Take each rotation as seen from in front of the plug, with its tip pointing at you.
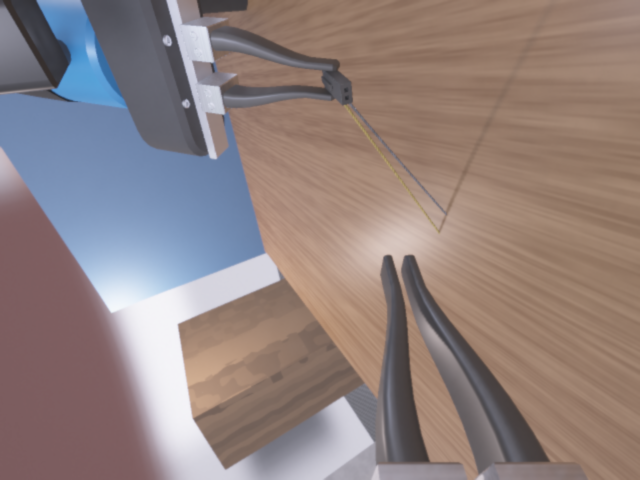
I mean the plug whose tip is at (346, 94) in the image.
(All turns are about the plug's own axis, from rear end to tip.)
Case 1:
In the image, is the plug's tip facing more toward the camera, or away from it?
Toward

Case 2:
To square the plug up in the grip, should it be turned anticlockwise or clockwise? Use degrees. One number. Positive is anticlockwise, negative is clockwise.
-11

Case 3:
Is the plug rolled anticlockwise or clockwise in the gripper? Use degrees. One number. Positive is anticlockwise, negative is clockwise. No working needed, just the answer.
11
